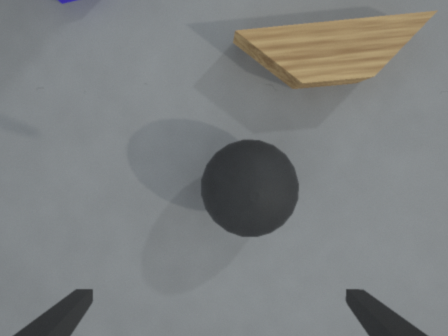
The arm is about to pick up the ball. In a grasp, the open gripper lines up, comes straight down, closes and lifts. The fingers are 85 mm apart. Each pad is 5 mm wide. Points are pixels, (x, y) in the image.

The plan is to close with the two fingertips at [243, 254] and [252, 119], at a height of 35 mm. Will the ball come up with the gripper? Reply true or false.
true
